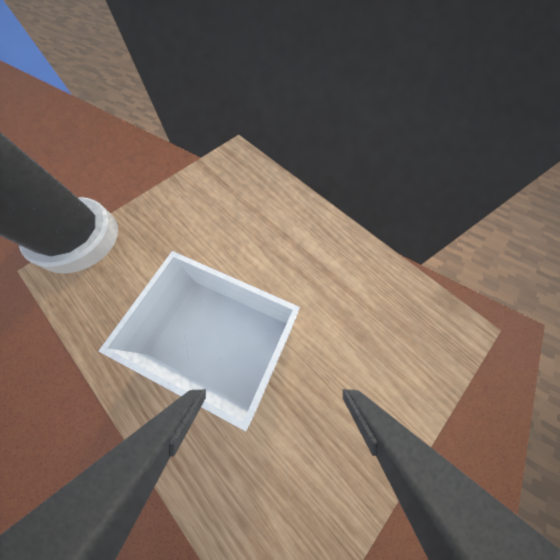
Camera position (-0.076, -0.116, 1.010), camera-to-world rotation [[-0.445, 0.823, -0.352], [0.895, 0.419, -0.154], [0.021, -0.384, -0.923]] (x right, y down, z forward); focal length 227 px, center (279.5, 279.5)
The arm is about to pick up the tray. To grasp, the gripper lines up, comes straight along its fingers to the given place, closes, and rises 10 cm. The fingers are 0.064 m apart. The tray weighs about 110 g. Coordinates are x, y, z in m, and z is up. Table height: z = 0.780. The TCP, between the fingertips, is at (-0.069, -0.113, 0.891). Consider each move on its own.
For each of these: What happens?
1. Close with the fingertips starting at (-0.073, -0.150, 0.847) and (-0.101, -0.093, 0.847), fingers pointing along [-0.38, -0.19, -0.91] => The fingers miss it, and close on air.
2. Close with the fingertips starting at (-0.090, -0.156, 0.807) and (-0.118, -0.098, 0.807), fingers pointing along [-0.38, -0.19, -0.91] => It's held firmly, and lifts cleanly.
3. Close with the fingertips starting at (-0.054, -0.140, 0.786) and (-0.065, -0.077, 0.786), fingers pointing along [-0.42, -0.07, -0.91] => A finger hits the tray on the way in.
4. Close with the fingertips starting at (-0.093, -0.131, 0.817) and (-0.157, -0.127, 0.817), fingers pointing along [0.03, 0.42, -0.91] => It's held firmly, and lifts cleanly.
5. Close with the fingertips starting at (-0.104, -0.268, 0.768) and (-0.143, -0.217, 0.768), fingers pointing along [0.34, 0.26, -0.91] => A finger hits the table on the way in.
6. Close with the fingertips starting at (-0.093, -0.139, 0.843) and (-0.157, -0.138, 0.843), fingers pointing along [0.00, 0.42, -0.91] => The fingers miss it, and close on air.
